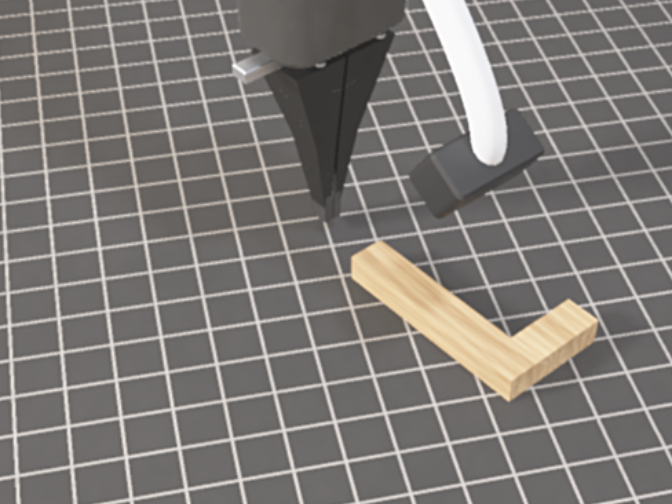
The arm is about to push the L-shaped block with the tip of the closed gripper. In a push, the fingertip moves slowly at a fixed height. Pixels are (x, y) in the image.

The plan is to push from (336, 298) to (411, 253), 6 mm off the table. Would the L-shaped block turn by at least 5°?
Yes
